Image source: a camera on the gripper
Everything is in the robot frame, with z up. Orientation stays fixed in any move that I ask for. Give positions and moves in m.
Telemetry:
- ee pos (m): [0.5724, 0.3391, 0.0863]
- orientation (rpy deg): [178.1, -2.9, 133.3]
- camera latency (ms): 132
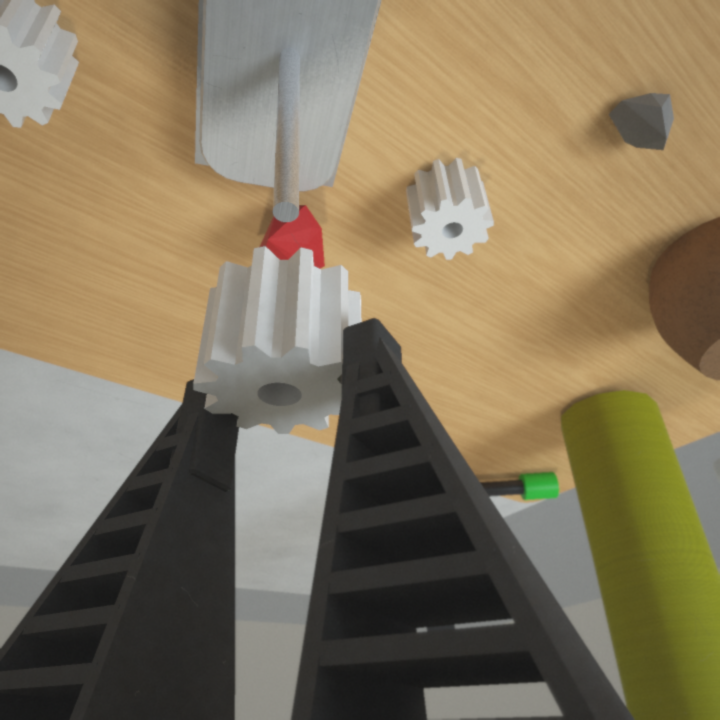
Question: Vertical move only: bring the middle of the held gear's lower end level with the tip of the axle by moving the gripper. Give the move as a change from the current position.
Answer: [0.0000, 0.0000, -0.0216]
